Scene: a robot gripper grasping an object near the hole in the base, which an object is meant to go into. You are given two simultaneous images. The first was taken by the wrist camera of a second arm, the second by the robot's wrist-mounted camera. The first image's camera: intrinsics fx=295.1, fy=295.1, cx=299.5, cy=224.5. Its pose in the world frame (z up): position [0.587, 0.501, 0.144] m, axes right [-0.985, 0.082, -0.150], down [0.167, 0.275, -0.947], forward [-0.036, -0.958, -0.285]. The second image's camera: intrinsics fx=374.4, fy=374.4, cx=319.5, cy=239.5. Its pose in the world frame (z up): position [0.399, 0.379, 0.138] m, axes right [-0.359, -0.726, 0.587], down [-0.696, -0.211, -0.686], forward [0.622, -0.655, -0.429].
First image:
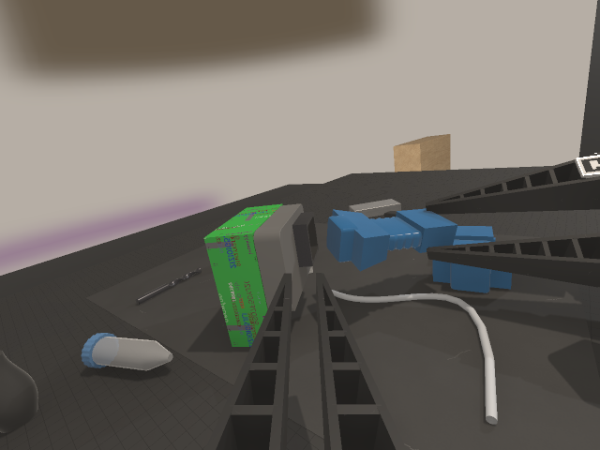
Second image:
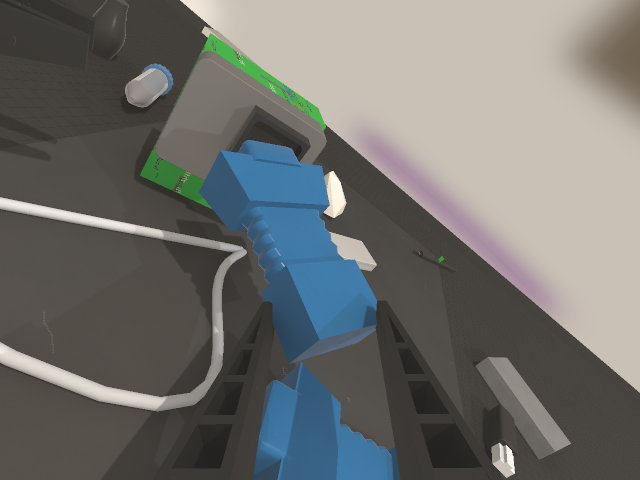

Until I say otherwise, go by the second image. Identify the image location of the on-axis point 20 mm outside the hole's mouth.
[268, 172]

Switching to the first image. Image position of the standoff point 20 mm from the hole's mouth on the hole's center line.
[337, 235]

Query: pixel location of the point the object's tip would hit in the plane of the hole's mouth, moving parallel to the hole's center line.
[311, 240]

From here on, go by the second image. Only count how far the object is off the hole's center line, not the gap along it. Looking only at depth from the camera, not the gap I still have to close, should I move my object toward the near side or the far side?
Toward the far side.

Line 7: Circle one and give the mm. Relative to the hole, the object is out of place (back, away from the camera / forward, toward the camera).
Forward, toward the camera, 3.7 mm

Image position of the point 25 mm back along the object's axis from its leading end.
[275, 201]

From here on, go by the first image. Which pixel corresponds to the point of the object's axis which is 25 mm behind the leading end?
[362, 235]

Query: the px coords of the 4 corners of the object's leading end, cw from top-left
[328, 216], [341, 230], [338, 262], [326, 246]

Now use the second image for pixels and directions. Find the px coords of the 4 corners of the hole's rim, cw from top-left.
[257, 118], [304, 147], [275, 187], [230, 163]

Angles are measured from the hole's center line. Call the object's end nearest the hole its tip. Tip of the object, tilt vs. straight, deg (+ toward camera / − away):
22°

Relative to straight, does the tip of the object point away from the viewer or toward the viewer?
toward

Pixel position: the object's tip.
[257, 163]

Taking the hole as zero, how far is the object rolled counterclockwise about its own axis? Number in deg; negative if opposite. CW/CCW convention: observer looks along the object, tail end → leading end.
+7

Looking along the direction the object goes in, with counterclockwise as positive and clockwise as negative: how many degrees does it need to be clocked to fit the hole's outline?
-7°

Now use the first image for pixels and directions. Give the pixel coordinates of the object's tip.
[333, 239]

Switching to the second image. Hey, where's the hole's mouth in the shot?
[267, 155]

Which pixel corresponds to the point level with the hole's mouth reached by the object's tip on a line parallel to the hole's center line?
[256, 149]

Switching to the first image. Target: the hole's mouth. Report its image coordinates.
[313, 237]

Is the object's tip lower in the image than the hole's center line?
Yes

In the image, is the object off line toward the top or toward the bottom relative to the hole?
Toward the bottom
